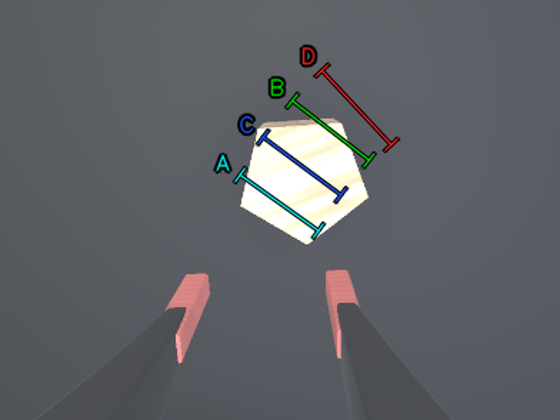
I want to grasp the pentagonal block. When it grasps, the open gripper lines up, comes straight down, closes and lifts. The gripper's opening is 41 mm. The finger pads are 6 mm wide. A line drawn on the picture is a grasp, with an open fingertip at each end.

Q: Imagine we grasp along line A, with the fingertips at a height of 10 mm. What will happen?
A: It's held firmly, and lifts cleanly.
